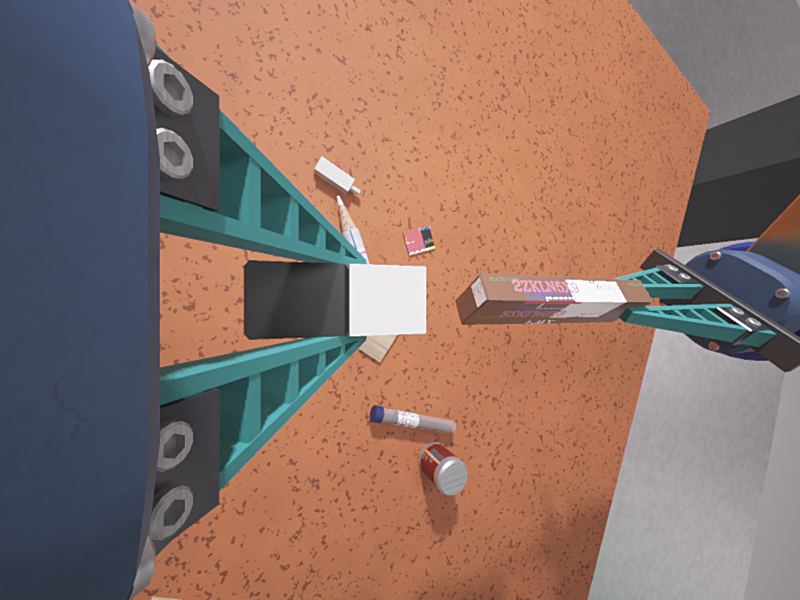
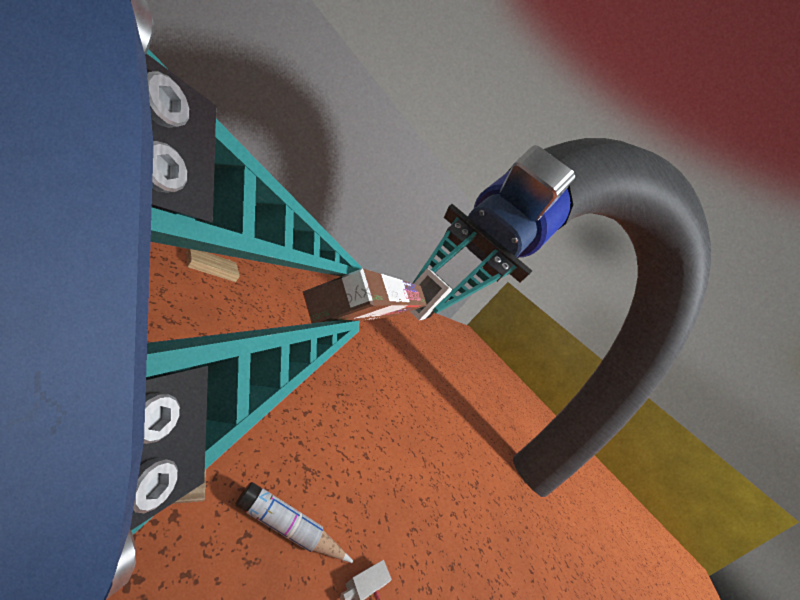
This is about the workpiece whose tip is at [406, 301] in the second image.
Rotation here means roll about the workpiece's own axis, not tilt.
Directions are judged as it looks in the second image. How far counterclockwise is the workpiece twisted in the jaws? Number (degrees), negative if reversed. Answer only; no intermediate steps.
+20

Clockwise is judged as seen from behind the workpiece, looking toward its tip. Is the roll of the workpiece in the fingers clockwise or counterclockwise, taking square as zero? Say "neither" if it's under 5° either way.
counterclockwise

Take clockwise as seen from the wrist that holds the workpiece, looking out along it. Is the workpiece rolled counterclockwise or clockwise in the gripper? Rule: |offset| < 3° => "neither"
counterclockwise
